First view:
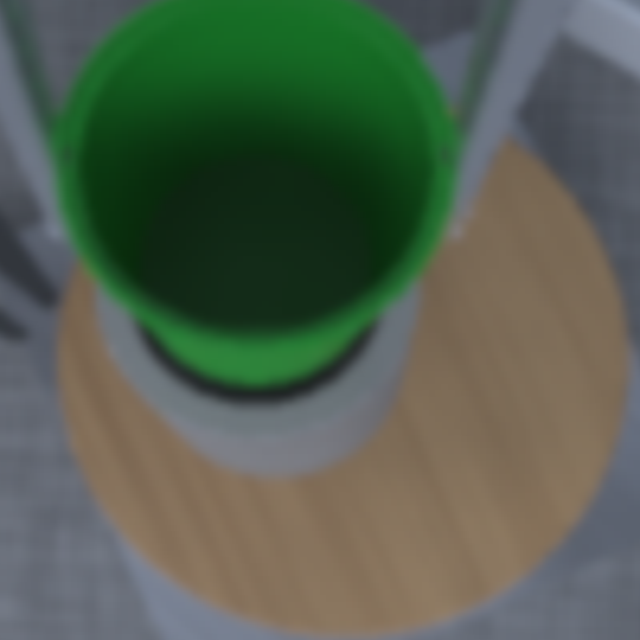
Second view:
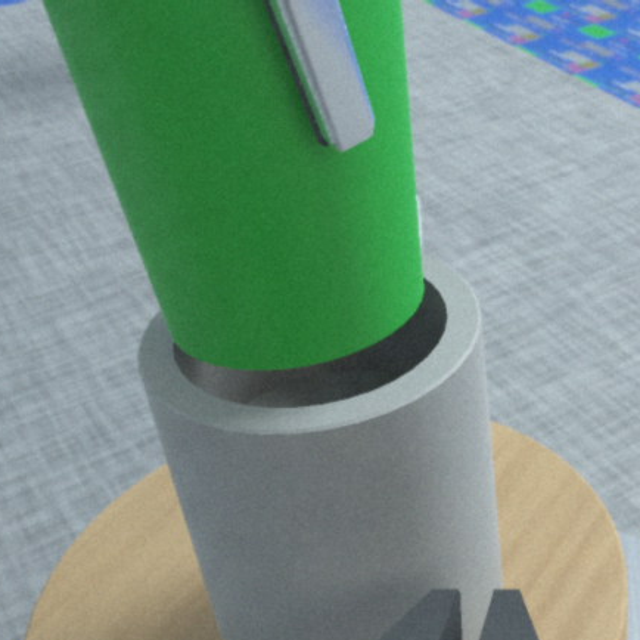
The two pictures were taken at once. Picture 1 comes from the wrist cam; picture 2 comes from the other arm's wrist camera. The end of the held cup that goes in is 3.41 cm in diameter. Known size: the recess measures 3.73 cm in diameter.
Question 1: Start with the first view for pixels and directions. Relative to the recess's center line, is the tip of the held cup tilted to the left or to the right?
left
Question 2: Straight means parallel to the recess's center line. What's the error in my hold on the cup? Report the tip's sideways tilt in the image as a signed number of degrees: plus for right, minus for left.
-3°
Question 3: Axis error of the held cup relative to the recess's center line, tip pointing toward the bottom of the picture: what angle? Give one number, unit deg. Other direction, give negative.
0
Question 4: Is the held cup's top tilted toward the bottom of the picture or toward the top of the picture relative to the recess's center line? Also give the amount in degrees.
0°
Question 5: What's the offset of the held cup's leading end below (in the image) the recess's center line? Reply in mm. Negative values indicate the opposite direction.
-1.3
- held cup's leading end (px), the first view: (255, 265)
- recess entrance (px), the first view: (256, 280)
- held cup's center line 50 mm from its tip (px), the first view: (255, 166)
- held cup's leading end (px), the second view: (298, 300)
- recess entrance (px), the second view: (312, 324)
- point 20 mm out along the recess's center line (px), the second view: (288, 195)
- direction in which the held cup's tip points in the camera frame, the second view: [0.05, 0.83, 0.56]
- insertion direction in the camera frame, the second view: [0.01, 0.80, 0.60]
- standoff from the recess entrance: 4.5 mm
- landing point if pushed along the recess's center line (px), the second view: (303, 327)
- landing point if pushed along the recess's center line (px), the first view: (257, 272)
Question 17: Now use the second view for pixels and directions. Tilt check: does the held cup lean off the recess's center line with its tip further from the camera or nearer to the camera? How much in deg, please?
nearer, 3°
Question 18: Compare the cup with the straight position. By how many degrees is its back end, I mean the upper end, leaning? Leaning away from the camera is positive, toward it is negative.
+3°
